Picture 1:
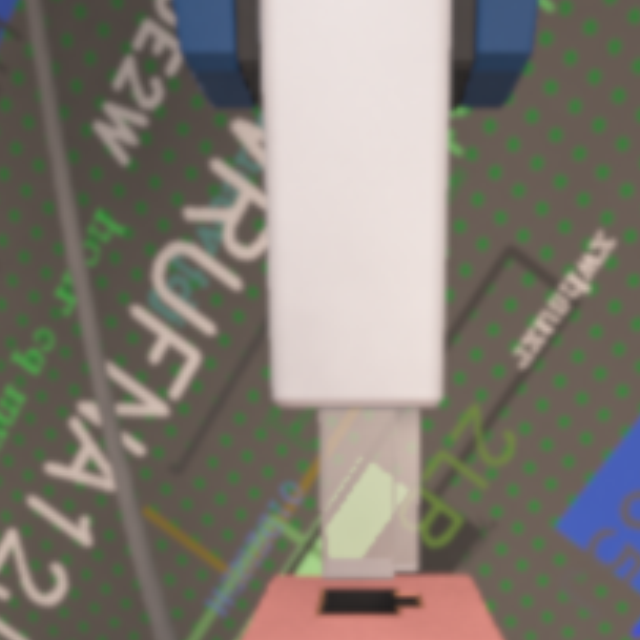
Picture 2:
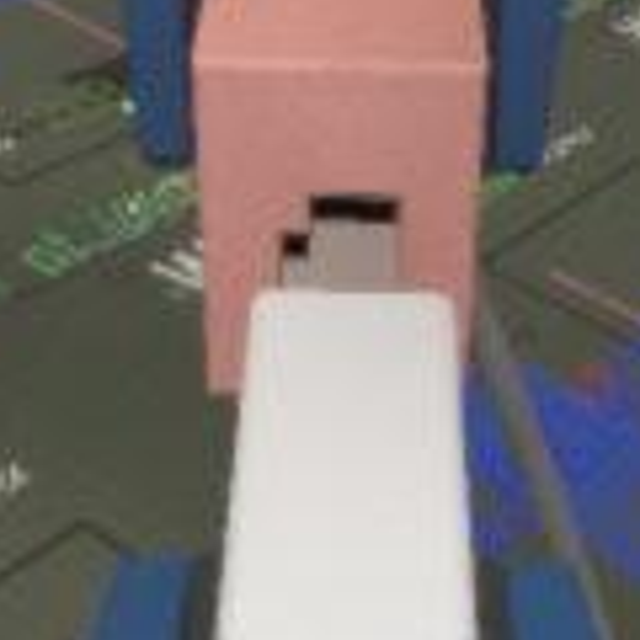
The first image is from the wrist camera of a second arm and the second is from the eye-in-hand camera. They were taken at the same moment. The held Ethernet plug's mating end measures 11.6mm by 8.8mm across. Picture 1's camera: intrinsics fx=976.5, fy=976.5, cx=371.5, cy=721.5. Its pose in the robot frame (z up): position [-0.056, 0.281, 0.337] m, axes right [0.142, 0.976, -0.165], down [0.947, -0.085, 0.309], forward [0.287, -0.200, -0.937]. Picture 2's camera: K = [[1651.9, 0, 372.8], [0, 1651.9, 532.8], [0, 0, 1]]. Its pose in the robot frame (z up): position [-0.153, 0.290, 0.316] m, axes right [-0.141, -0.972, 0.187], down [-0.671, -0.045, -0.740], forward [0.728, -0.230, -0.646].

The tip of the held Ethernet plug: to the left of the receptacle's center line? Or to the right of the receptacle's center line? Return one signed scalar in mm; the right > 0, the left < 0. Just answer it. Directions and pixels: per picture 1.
0.0

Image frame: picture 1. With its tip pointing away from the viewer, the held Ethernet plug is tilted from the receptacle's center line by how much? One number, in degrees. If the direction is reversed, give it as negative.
0
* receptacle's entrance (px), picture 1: (359, 601)
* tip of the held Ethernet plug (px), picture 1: (359, 568)
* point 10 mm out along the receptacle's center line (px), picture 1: (358, 496)
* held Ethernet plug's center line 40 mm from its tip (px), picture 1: (357, 86)
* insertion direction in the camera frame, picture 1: [0.00, 0.94, 0.33]
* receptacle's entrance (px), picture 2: (353, 264)
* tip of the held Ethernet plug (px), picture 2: (352, 285)
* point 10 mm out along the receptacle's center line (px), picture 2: (352, 331)
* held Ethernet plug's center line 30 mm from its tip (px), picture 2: (348, 524)
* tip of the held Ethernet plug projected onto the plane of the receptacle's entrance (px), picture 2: (353, 264)
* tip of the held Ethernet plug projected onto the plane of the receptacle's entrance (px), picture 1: (359, 601)
